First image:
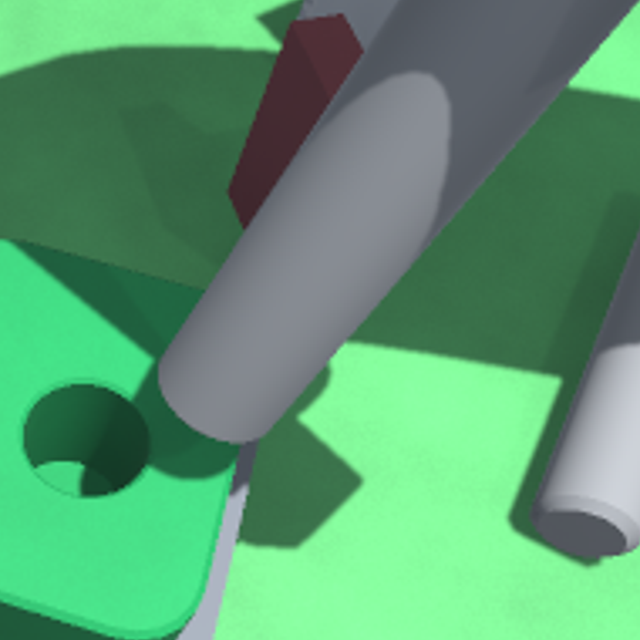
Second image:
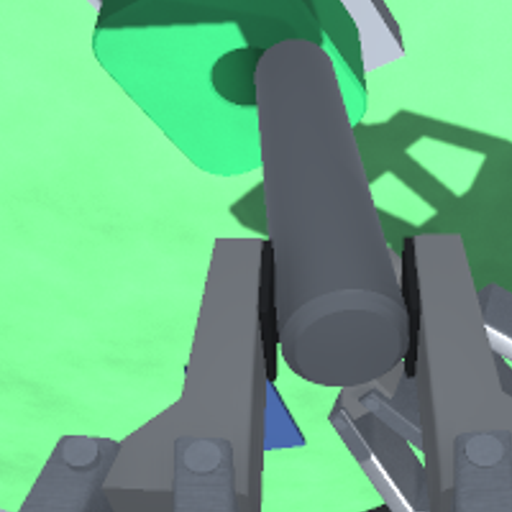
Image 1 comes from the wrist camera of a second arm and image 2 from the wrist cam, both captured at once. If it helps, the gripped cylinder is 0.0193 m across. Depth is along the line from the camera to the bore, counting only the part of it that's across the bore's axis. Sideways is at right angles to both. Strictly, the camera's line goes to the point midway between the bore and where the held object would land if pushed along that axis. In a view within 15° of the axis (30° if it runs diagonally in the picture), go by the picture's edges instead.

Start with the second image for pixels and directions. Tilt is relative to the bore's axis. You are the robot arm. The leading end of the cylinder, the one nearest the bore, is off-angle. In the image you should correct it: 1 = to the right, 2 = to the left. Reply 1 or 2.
1

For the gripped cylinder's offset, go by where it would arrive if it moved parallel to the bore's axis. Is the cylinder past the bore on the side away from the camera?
No

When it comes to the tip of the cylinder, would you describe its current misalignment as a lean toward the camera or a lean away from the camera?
Away

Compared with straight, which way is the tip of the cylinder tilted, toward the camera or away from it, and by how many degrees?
Away from the camera, 16°

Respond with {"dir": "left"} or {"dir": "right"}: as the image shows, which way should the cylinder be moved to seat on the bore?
{"dir": "left"}
